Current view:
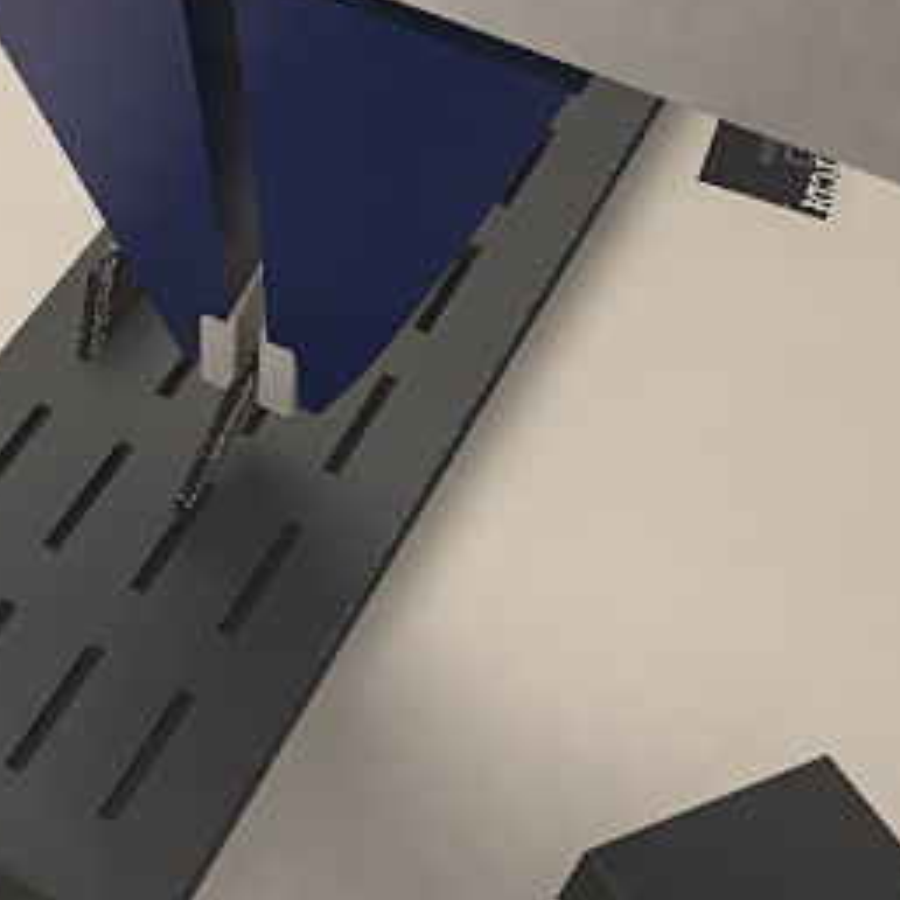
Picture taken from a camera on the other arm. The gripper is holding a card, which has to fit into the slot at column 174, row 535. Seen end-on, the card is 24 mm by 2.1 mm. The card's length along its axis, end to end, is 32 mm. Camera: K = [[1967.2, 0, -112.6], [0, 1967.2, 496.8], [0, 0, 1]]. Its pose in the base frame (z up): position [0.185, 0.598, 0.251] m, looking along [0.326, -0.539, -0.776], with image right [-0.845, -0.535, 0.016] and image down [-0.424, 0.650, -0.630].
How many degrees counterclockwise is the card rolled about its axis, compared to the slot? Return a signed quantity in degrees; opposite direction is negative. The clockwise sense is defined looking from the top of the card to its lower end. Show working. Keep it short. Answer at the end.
Across its lower end, its midline runs from (205, 458) to (217, 465)
Matched to the slot, that would run from (205, 458) to (217, 465)
So it's rolled about 0°
=> 0
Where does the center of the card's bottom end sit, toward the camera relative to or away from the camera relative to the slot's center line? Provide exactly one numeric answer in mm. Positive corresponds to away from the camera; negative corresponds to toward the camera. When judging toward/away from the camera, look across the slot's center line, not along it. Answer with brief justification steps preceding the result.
Lower end at (211, 462), slot at (174, 535)
Gap along the axis ≈ 6.2 mm
Pushed straight in, it lands at (206, 488)
Its miss has a component of 53.0 px away from the camera
Scale that way ≈ 5.04 px/mm
Offset = 53.0 / 5.04 = 10.5 mm
=> 10.5
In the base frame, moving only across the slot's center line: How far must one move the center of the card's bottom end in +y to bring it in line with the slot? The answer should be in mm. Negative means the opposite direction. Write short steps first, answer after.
Move right ≈ -3.2 mm, along [-0.95, -0.30, 0.00]
Move away from the camera ≈ -10.5 mm, along [0.30, -0.95, 0.00]
y: -3.2 × -0.3 + -10.5 × -0.95 = 10.9 mm
=> 10.9
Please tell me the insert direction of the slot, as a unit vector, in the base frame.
[0.00, 0.00, -1.00]
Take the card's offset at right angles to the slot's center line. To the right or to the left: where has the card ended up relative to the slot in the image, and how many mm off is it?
To the right, 3.2 mm
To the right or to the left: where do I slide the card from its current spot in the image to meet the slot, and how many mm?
To the left, 3.2 mm
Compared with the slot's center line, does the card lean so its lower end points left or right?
Left
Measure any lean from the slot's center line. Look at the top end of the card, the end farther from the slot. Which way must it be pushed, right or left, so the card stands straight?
Left
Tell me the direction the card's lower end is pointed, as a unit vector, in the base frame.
[0.15, 0.00, -0.99]
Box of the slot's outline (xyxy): [128, 479, 218, 594]
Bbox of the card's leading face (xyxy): [169, 409, 252, 517]
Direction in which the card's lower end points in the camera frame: [-0.14, 0.55, 0.82]
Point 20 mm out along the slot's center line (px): (192, 449)
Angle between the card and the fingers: 19°
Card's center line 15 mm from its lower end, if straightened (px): (226, 396)
